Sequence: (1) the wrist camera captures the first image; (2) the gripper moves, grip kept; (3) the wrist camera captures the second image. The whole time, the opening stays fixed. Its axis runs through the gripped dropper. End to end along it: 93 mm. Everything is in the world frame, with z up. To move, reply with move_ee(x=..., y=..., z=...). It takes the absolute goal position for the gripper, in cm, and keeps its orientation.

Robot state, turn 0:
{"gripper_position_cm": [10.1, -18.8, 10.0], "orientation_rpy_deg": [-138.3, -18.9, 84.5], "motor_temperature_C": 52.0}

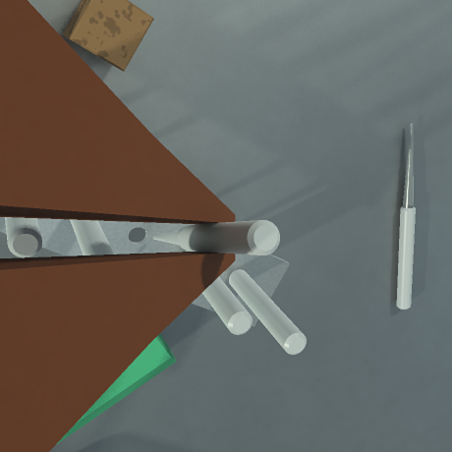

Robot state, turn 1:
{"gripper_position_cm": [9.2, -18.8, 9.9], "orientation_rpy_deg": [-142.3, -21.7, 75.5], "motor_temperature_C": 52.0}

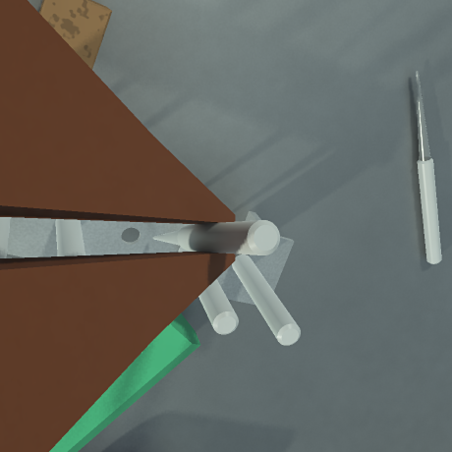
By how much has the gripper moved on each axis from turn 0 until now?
[-0.9, 0.0, -0.1]
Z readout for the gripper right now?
9.9 cm
